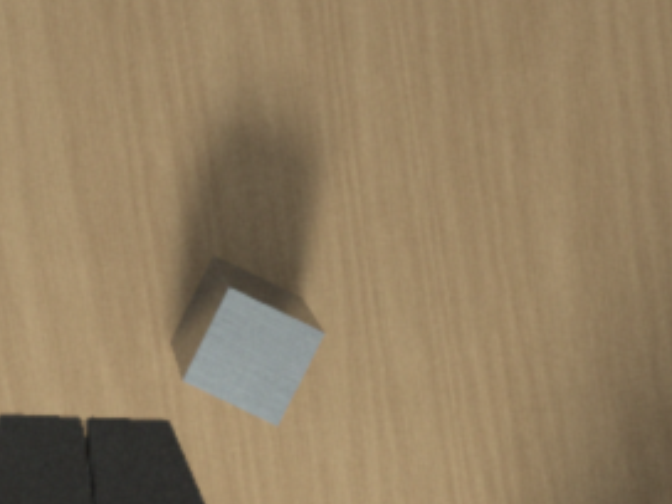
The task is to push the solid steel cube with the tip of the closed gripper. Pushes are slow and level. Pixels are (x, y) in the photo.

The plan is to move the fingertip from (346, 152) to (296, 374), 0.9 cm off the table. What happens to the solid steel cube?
It slides, and turns clockwise by about 60° (seen from above).

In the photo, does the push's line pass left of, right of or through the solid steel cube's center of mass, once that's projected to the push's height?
Right of it

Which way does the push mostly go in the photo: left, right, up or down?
down
